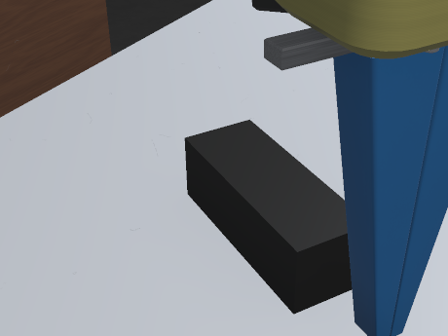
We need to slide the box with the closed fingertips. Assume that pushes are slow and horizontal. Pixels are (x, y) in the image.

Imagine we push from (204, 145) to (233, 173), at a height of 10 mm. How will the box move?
It slides along with almost no turn.
